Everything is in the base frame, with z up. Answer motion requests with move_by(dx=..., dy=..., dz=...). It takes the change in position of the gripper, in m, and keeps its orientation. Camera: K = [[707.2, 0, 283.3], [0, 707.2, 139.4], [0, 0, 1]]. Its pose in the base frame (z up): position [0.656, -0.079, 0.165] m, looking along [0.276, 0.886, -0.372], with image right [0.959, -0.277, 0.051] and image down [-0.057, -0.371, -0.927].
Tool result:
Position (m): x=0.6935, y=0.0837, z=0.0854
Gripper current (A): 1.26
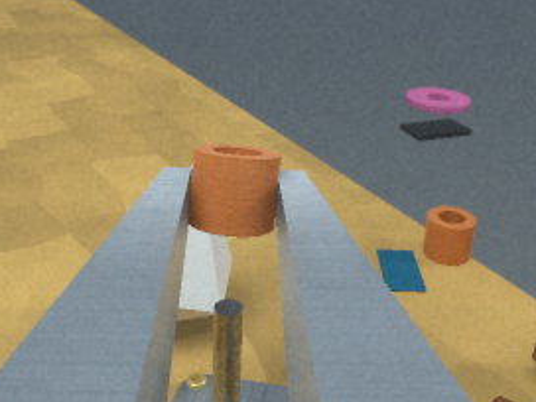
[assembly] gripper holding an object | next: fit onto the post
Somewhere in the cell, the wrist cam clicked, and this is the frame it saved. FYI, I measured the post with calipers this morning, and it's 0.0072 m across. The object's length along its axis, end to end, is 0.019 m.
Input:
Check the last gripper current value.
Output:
1.26 A

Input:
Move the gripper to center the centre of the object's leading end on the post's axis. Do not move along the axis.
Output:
move_by(dx=-0.0025, dy=-0.0107, dz=0.0000)

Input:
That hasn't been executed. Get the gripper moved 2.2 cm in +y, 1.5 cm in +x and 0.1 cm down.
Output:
move_by(dx=0.0150, dy=0.0220, dz=-0.0010)
